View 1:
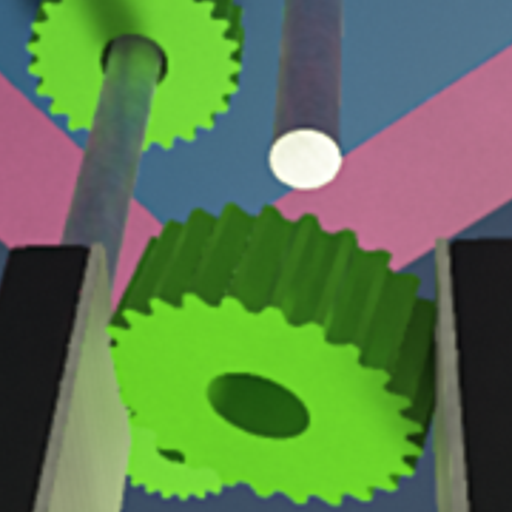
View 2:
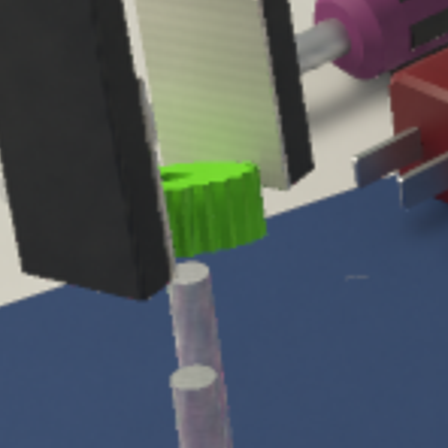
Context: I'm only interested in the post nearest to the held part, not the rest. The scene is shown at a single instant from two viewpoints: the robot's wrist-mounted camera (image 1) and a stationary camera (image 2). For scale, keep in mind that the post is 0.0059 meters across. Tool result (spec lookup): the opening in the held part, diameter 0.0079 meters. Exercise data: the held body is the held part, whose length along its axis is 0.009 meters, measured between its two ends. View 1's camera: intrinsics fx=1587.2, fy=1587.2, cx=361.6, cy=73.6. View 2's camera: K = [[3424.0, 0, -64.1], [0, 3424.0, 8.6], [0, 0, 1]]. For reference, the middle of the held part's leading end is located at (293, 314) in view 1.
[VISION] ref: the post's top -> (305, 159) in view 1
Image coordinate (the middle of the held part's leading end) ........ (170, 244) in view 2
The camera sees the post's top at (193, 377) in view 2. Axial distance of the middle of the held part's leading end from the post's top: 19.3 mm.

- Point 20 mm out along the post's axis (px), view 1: (297, 310)
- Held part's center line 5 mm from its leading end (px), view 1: (272, 366)
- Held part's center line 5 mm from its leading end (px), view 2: (166, 205)
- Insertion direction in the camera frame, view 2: [0.15, 0.90, 0.41]
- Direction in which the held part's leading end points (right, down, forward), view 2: [0.13, 0.99, 0.08]
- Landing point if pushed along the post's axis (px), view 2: (189, 374)
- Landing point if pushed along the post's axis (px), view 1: (301, 168)
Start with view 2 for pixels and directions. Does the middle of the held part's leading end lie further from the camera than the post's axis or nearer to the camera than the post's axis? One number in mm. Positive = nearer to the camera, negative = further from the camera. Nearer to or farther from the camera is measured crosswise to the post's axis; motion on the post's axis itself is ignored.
-1
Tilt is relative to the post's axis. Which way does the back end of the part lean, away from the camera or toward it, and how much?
Away from the camera, 20 degrees.
